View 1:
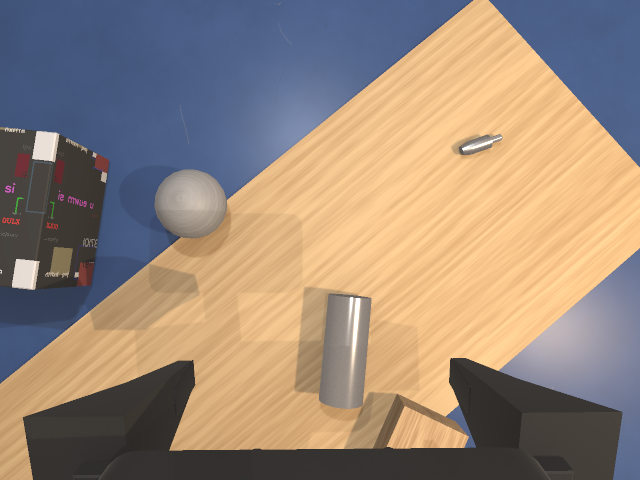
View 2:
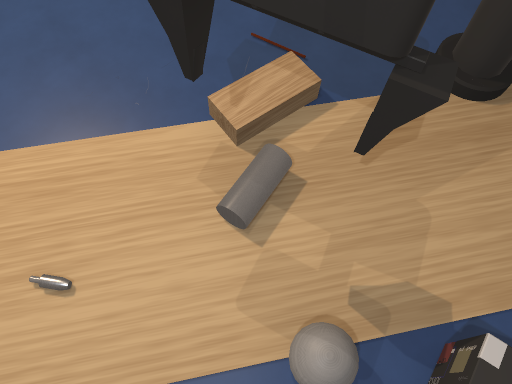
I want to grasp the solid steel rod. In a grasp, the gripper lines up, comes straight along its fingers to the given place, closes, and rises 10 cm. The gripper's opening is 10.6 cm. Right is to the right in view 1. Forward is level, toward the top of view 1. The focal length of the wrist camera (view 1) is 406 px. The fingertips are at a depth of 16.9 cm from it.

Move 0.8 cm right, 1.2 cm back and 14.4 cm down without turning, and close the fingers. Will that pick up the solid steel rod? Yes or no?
Yes

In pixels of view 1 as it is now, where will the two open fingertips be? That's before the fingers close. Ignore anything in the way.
[263, 340] and [401, 339]
